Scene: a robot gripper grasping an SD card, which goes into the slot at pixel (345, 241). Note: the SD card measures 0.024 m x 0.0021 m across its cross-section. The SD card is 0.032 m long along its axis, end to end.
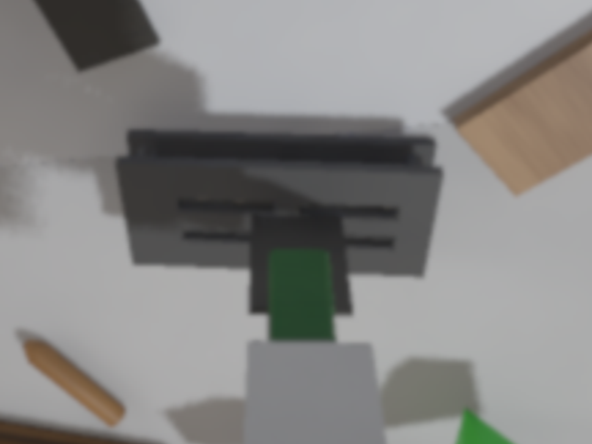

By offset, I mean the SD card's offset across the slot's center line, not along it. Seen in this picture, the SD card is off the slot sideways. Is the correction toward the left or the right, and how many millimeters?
Toward the right, 13.1 mm
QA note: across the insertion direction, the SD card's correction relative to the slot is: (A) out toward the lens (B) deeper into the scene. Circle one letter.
B
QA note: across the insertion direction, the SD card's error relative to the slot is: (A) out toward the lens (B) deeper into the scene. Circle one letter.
A
